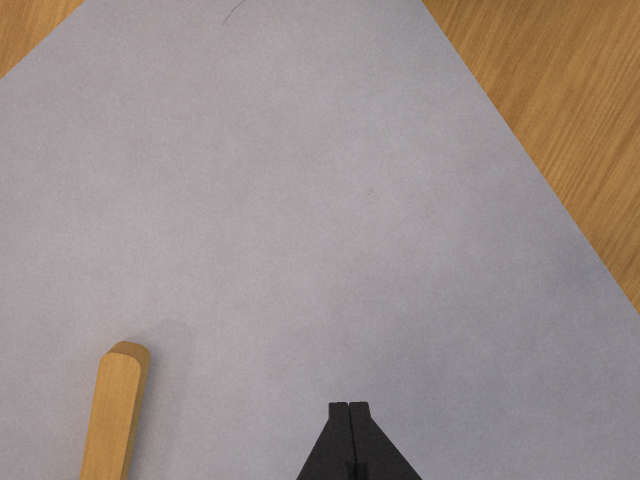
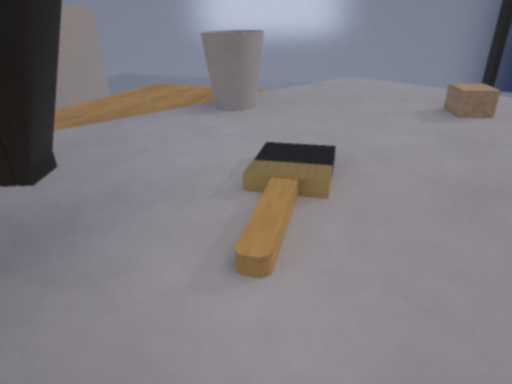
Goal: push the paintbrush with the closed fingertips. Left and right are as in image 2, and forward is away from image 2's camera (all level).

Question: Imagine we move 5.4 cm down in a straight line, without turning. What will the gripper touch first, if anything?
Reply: The table
